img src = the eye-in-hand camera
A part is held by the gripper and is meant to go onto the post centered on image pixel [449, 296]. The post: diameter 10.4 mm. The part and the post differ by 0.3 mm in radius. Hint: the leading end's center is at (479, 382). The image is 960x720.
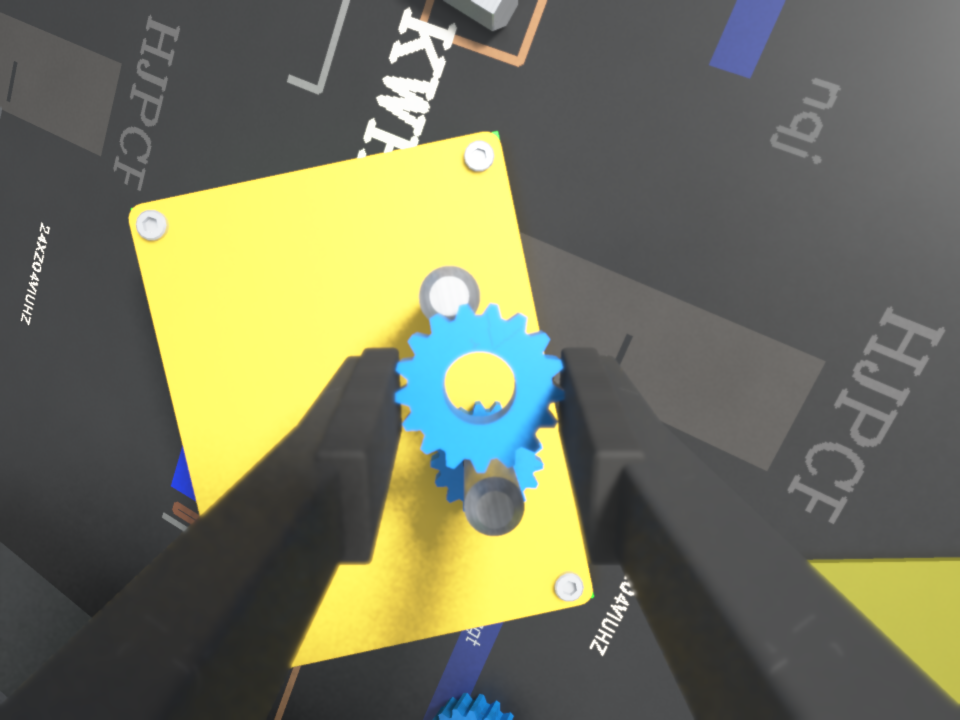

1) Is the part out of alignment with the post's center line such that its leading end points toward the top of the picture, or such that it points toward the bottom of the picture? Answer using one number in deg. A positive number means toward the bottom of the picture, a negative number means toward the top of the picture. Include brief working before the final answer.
Leading end at (479, 382)
10 mm back along its center line: (479, 391)
If it were straight, that would be at (481, 388)
The difference has a component of 2.2 px toward the bottom of the picture
At about 6.81 px/mm, that's 2.2 / 6.81 = 0.3 mm
Its back end leans asin(0.3 / 10) = 2° that way, so its leading end points toward the top of the picture
Answer: -2
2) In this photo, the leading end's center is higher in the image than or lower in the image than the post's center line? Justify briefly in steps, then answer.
Leading end at (479, 382), post at (449, 296)
Gap along the axis ≈ 4.2 mm
Pushed straight on, it lands at (479, 380)
Its miss has a component of 84.0 px toward the bottom of the picture
Scale that way ≈ 6.06 px/mm
Offset = 84.0 / 6.06 = 13.9 mm
Answer: lower
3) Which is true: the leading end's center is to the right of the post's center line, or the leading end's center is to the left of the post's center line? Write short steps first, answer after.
Leading end at (479, 382), post at (449, 296)
Gap along the axis ≈ 4.2 mm
Pushed straight on, it lands at (479, 380)
Its miss has a component of 29.6 px right
Scale that way ≈ 6.06 px/mm
Offset = 29.6 / 6.06 = 4.9 mm
Answer: right
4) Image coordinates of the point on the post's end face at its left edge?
(430, 296)
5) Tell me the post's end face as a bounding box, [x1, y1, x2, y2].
[430, 276, 468, 315]
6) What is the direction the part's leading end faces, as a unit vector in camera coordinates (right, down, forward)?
[0.00, -0.09, 1.00]
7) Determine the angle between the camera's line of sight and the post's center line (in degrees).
2
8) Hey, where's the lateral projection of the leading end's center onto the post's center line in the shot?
(448, 295)
